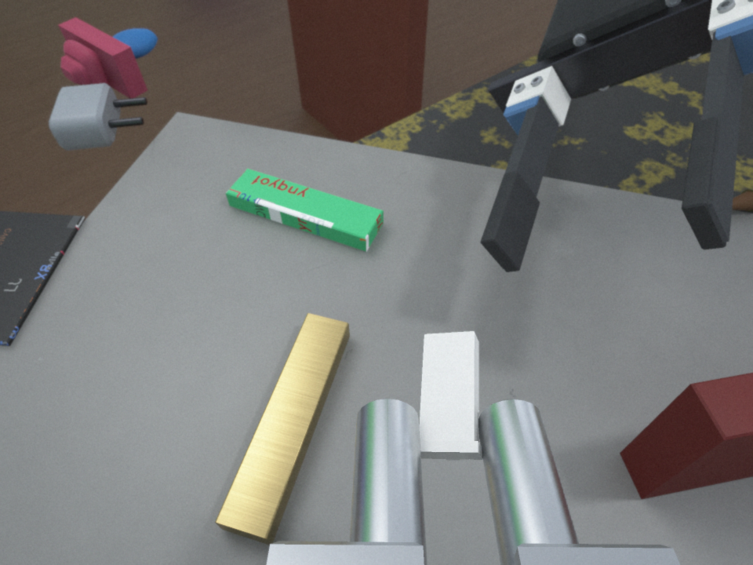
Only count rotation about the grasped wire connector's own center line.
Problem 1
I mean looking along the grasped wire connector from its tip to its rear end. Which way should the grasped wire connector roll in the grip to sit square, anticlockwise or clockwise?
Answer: anticlockwise
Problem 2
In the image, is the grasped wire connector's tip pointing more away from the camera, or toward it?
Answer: away
